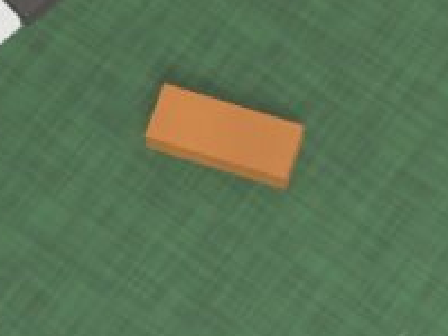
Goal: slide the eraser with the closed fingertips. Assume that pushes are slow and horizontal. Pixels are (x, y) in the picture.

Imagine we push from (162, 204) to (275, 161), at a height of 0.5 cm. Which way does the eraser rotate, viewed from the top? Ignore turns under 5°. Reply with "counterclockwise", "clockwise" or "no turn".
counterclockwise
